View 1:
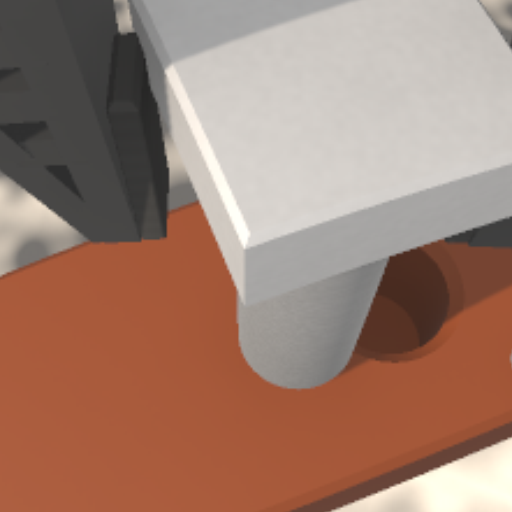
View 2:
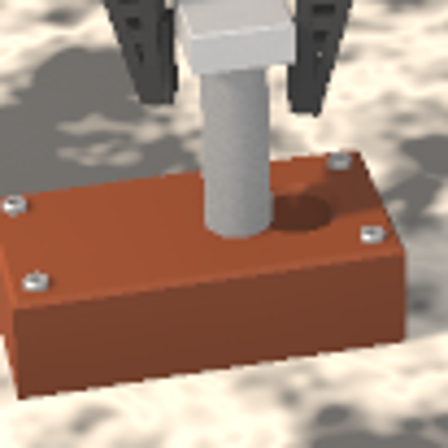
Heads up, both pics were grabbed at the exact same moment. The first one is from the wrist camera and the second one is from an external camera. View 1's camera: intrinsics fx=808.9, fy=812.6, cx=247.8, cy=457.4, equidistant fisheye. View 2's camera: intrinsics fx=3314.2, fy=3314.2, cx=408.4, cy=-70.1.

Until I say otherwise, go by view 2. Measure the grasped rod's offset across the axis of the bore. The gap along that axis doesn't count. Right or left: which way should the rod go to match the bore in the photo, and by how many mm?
Right, 11 mm

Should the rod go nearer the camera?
No

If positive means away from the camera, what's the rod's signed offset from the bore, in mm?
-4 mm
